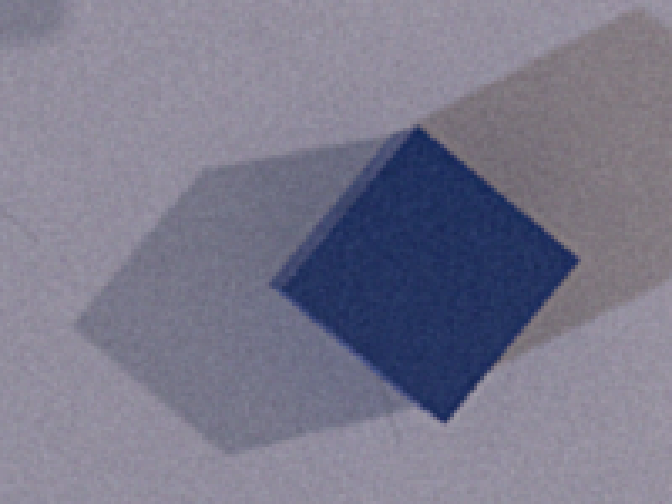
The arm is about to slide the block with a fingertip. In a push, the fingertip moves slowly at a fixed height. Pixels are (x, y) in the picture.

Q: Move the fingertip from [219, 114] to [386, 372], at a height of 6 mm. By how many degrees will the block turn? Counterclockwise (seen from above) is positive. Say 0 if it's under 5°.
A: 39

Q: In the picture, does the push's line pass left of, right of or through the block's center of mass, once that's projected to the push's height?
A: Left of it

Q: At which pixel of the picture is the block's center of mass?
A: [417, 272]

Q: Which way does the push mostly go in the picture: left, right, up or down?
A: down
